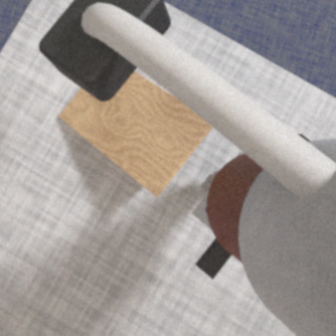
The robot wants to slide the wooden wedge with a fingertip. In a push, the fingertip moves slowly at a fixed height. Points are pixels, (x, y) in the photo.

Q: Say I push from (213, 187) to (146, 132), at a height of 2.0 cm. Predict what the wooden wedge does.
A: It slides along with almost no turn.
